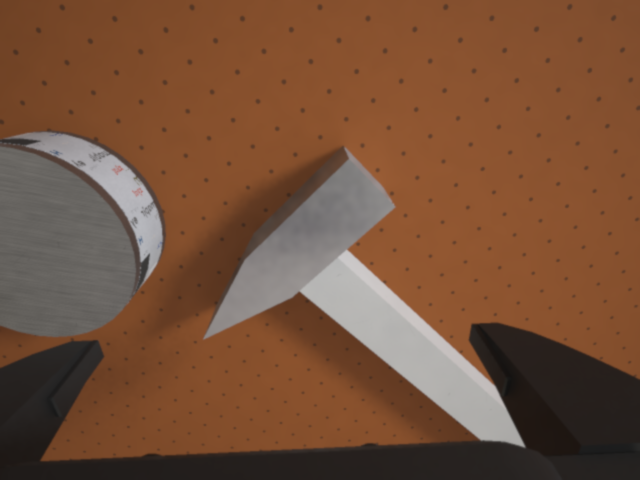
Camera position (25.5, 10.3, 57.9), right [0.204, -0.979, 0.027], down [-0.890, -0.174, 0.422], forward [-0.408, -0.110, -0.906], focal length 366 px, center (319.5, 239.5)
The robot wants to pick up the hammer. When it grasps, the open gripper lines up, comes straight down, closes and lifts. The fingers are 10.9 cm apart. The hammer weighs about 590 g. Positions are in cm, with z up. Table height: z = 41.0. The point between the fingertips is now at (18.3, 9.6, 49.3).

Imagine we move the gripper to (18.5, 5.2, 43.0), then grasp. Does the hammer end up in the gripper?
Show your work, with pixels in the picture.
Open fingertips: (271, 263) and (506, 253)
Their height above the table: 2.0 cm
Way in: a finger hits the hammer at (267, 277).
Answer: No

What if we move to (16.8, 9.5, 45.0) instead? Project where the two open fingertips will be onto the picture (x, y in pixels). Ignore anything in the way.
(158, 304) and (418, 293)
